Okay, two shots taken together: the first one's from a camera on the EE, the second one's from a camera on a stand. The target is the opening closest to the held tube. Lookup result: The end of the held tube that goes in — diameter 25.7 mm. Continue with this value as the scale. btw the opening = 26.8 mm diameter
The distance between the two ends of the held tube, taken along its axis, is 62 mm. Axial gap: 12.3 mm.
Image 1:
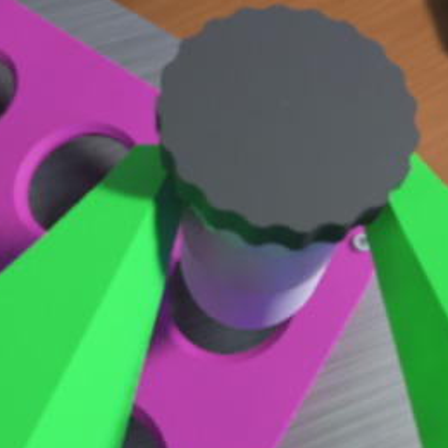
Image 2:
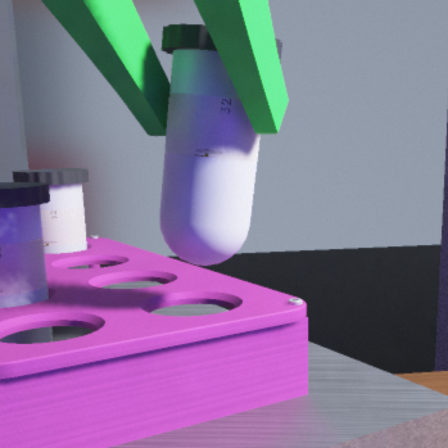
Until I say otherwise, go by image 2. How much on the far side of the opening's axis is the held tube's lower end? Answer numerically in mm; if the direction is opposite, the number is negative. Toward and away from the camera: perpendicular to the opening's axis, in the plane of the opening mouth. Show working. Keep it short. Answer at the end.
Image 2: lower end at (200, 263), opening at (191, 302)
Image 1: lower end at (245, 275), opening at (227, 285)
Let g be the gap along the axis, d the offset away from image 2's camera, and s the offset to the right in image 2
s ≈ 3.1 mm
In image 2 it looks 11.2 mm out along the axis: 0.97 g + 0.24 d = 11.2
In image 1 it looks 0.9 mm out along the axis: 0.25 g + 0.94 d + 0.23 s = 0.9
Solving: g = 12.3 mm, d = -3.1 mm
So: -3.1
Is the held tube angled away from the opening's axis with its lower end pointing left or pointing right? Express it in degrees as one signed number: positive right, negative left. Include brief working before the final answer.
Lower end at (200, 263)
50 mm back along its center line: (218, 83)
If it were straight, that would be at (193, 81)
The difference has a component of 24.7 px right
At about 3.69 px/mm, that's 24.7 / 3.69 = 6.7 mm
Its upper end leans asin(6.7 / 50) = 8° that way, so its lower end points left
So: -8
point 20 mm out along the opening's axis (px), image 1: (221, 257)
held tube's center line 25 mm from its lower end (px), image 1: (258, 225)
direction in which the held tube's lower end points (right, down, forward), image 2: [-0.11, 0.97, 0.24]
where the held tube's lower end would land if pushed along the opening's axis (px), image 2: (202, 304)
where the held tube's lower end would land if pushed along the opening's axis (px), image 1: (247, 291)
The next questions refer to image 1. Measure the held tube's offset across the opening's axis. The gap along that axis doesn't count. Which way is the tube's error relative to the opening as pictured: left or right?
Right
